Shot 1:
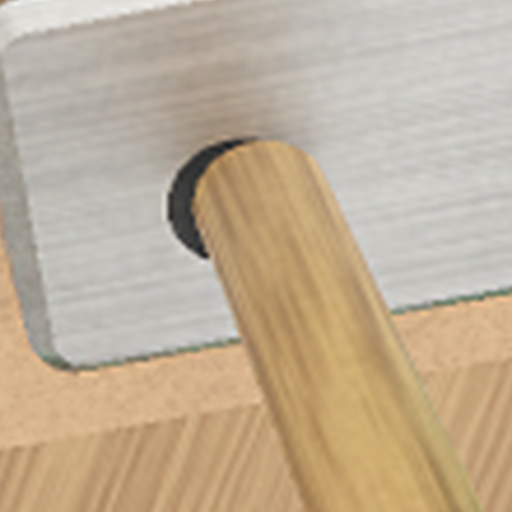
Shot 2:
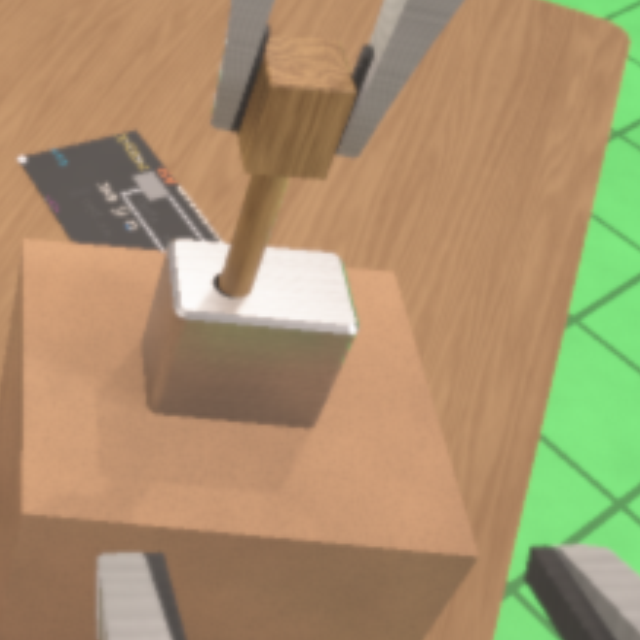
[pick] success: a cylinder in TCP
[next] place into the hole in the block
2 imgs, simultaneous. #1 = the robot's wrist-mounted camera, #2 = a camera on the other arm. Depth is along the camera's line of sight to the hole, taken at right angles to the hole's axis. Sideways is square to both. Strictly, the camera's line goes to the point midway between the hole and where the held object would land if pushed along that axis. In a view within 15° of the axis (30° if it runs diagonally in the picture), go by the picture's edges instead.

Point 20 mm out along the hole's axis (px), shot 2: [249, 224]
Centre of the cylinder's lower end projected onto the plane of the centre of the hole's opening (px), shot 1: [261, 199]
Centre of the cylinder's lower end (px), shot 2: [235, 285]
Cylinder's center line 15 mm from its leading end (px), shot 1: [324, 348]
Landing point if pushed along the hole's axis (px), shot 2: [235, 285]
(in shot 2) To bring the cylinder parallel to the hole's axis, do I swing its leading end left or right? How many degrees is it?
Left, 1°
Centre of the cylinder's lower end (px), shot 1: [261, 201]
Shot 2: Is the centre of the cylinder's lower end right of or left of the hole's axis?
Right
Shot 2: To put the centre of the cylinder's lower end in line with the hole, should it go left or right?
Left
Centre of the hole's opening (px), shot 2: [229, 284]
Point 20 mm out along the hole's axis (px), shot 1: [325, 405]
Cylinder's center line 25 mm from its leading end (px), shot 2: [259, 209]
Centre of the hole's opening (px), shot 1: [238, 202]
